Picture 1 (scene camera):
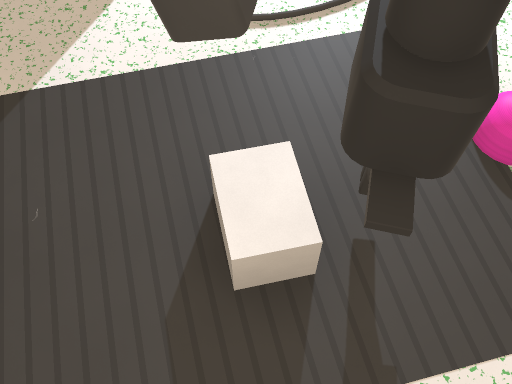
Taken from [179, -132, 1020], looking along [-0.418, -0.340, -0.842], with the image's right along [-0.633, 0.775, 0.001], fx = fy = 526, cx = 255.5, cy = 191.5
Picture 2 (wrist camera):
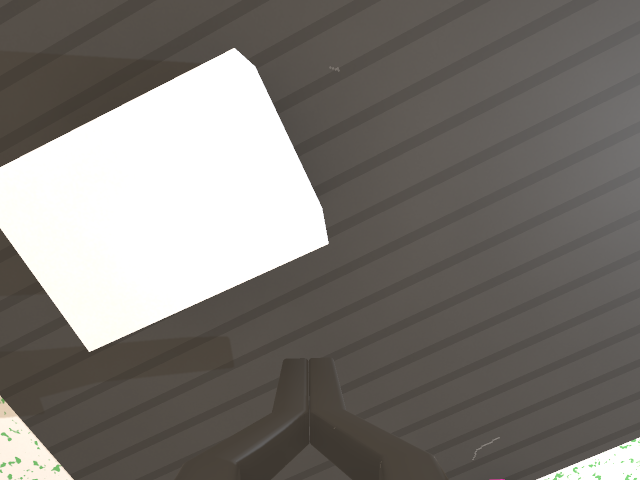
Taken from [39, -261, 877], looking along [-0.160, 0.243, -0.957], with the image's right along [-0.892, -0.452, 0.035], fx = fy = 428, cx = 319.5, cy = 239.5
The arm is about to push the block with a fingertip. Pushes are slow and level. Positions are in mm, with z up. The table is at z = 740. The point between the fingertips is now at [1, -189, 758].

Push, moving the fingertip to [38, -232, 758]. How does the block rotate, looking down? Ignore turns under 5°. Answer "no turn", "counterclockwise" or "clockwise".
counterclockwise
